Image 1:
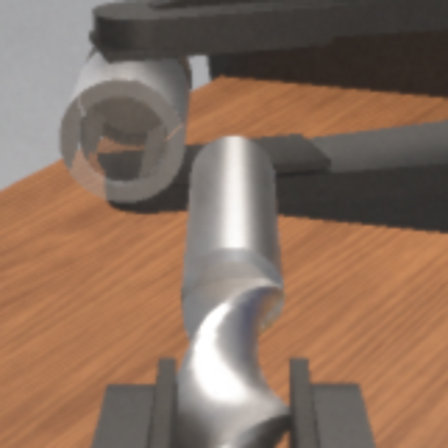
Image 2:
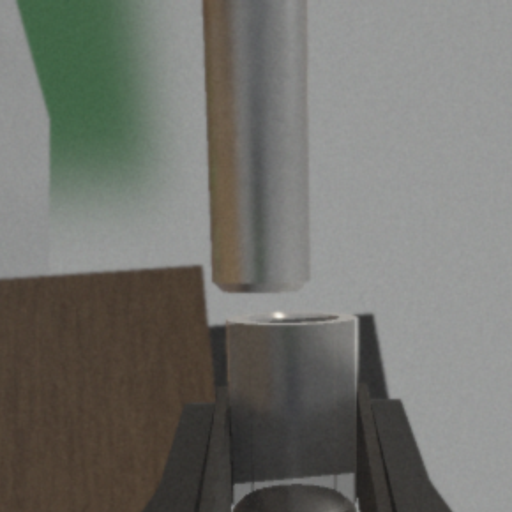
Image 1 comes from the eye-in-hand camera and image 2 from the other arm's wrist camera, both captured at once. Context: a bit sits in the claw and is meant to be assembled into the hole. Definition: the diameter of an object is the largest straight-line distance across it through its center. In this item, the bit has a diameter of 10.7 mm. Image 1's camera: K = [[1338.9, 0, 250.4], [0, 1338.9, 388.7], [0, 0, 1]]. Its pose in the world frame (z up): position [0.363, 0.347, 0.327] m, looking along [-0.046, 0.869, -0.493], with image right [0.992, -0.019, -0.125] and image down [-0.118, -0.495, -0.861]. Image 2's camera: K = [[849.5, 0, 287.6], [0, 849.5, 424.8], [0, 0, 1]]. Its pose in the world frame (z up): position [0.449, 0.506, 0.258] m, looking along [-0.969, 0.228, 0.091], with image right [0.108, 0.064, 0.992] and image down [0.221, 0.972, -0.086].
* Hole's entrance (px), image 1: (122, 142)
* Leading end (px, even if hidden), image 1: (232, 174)
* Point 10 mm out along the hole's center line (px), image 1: (116, 165)
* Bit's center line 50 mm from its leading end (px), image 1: (232, 334)
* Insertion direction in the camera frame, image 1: [-0.01, -0.45, 0.89]
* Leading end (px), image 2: (261, 290)
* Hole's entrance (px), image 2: (291, 317)
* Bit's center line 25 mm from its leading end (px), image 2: (255, 44)
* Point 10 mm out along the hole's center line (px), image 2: (290, 237)
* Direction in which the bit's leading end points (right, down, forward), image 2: [0.02, 0.97, 0.22]
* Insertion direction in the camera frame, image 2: [0.02, 0.97, 0.22]
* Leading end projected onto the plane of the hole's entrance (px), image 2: (262, 331)
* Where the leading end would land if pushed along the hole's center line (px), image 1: (232, 163)

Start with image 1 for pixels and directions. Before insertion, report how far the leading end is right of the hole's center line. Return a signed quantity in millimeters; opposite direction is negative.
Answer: +14.8

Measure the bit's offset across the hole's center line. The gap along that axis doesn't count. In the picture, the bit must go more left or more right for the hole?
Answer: More left

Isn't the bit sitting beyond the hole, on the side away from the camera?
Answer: Yes

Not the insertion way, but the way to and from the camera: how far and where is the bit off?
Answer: 0.9 mm too far from the camera

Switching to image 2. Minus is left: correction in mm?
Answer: 3.5 mm

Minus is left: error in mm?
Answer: -3.5 mm
